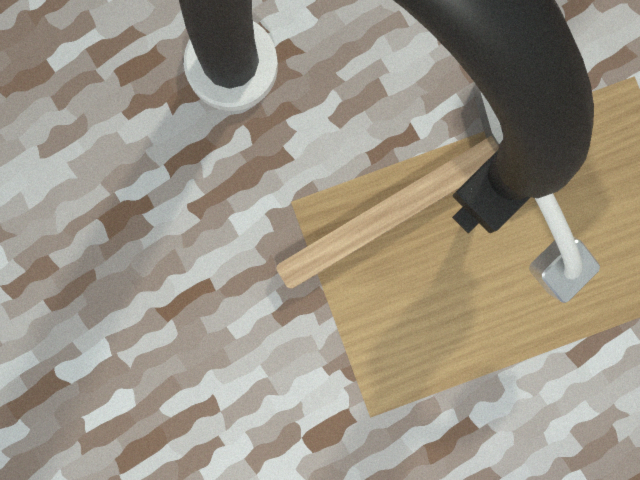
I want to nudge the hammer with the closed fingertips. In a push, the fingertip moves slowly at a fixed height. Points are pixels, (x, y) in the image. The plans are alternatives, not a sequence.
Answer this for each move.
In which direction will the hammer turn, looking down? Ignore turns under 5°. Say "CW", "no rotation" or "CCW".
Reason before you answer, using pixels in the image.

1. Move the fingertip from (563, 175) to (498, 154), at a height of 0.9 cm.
Center of mass: (497, 152)
The line of the push goes through the center of mass.
The fingertip meets that side 50° from head-on, so it slides along it, and the force ends up left of the center of mass.
That turns it clockwise.
Answer: CW

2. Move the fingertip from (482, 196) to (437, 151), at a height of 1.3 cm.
Center of mass: (497, 152)
Looking along the push, its line passes 4.0 cm left of the center of mass.
Pushing on the left turns it clockwise.
Answer: CW
